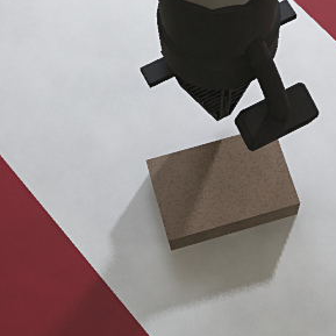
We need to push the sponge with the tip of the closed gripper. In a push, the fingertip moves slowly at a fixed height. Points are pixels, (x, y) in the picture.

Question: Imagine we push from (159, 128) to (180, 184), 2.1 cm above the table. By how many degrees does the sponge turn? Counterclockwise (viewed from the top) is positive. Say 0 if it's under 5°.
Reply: 21
